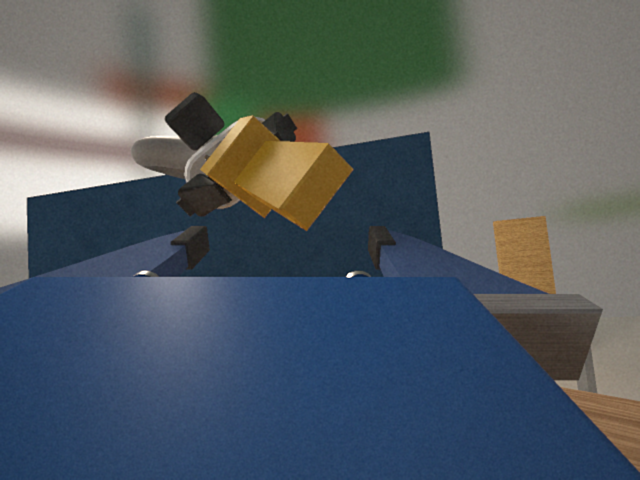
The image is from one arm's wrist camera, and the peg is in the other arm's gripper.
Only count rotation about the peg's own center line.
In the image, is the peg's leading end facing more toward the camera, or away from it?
Toward

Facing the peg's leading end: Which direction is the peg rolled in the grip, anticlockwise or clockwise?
Anticlockwise
